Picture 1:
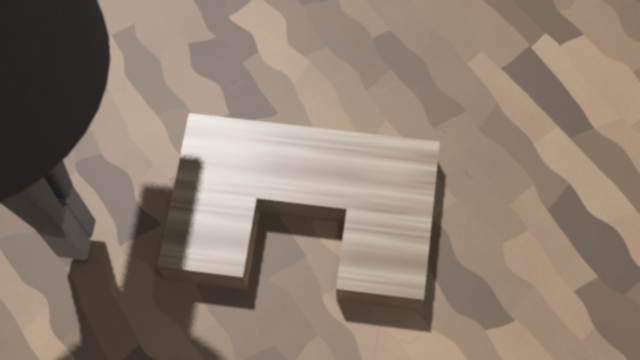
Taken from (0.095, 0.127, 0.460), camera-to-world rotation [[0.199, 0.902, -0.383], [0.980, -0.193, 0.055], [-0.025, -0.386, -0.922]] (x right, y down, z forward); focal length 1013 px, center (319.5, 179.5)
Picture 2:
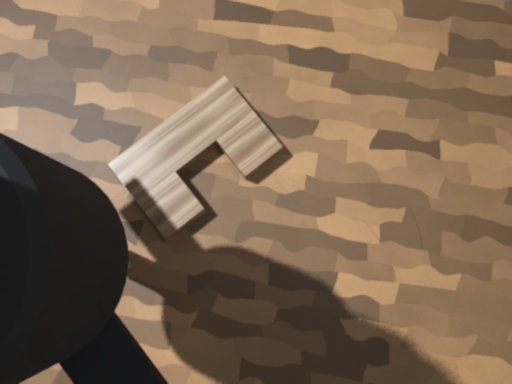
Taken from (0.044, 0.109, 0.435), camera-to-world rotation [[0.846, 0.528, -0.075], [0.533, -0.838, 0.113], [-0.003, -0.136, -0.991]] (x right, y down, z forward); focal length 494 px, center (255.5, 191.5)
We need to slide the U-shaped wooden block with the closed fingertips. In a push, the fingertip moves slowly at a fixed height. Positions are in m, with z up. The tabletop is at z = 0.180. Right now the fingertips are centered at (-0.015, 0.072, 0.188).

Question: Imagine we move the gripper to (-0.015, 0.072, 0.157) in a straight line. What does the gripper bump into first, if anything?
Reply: The table
